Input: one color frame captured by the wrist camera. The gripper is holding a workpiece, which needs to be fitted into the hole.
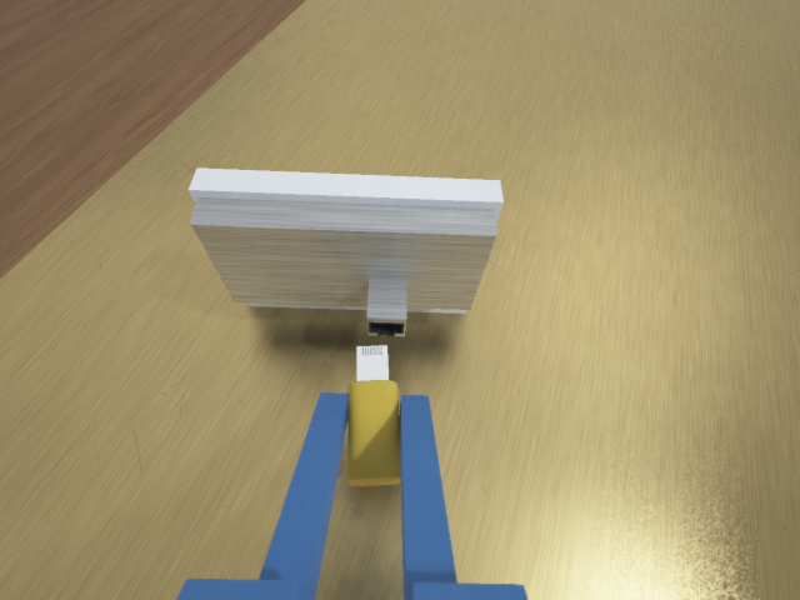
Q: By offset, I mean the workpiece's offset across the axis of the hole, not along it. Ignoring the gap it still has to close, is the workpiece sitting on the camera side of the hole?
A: No

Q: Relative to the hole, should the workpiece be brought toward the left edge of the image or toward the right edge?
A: It should be brought toward the right edge.

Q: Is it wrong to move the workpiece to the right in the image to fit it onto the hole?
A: No

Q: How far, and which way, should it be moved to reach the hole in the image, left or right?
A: 5 mm right

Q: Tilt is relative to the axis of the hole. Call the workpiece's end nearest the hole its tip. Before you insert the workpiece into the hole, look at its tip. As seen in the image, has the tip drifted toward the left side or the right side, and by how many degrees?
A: The left side, 4.2 degrees

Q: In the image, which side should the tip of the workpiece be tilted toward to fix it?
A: Right
